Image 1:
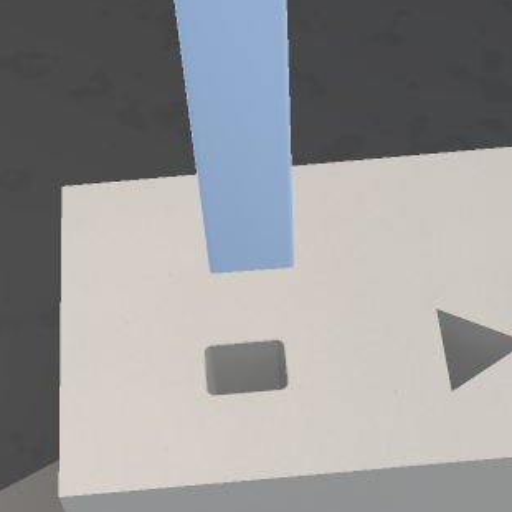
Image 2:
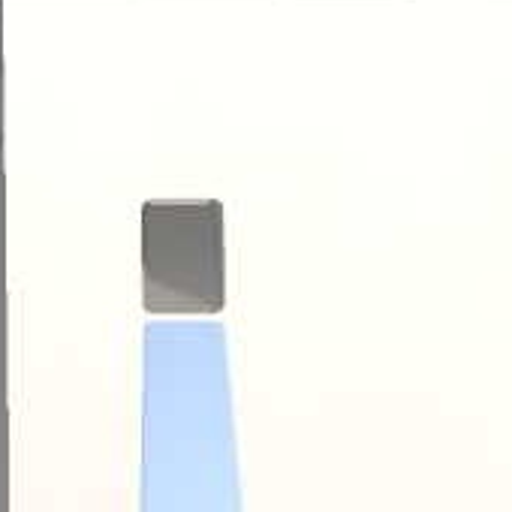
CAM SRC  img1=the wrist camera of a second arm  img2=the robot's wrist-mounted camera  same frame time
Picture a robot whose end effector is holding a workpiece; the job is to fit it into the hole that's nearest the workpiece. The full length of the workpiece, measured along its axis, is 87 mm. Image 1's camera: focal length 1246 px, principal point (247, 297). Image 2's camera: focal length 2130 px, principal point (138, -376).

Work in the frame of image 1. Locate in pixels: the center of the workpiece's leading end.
(250, 247)
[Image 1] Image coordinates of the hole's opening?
(245, 366)
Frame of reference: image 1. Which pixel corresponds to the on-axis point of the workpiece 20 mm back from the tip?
(241, 133)
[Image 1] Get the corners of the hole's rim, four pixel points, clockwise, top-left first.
(204, 345), (283, 339), (288, 388), (207, 395)
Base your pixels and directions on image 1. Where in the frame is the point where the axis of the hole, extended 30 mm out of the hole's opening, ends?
(233, 235)
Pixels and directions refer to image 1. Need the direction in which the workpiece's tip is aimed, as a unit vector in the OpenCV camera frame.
[0.05, 0.55, 0.84]
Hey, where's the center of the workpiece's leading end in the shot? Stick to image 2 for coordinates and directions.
(184, 381)
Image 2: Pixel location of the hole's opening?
(182, 256)
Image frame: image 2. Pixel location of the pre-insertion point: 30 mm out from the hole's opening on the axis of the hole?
(187, 368)
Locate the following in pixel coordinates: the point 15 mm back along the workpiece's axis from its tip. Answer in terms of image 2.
(187, 453)
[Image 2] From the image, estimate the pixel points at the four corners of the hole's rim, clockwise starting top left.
(141, 199), (223, 199), (224, 313), (142, 314)
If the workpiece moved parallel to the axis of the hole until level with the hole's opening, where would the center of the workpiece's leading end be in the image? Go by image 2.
(180, 276)
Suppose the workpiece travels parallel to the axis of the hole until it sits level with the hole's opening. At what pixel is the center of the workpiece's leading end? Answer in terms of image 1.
(259, 367)
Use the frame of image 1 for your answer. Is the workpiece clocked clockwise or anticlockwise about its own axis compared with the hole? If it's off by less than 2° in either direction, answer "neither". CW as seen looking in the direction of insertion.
neither
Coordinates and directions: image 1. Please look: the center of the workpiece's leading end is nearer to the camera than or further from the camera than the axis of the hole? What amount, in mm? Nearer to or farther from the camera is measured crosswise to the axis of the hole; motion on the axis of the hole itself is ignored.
0 mm
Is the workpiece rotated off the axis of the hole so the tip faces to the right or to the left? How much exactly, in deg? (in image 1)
0°
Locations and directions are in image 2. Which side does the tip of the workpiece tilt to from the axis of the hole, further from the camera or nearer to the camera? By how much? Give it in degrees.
0°
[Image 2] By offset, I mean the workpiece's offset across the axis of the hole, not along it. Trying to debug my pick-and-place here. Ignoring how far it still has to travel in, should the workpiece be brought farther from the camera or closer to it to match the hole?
Closer
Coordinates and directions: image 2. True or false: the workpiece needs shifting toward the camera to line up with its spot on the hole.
True
